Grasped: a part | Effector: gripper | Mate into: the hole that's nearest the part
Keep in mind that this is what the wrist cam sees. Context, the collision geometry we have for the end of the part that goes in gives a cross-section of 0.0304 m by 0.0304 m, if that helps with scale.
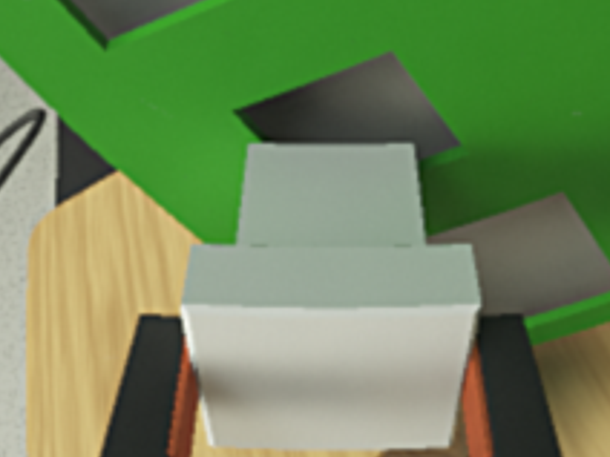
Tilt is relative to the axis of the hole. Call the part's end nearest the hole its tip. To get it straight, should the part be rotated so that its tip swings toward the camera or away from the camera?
Toward the camera
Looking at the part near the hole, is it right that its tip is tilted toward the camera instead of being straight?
No
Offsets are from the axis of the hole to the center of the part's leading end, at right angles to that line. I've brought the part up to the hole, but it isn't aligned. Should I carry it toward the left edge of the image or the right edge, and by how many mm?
The right edge, 4.1 mm
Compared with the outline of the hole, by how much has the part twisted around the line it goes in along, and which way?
Clockwise, 30°.
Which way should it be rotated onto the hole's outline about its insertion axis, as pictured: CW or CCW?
CCW
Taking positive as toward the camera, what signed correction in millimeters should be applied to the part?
+17.4 mm
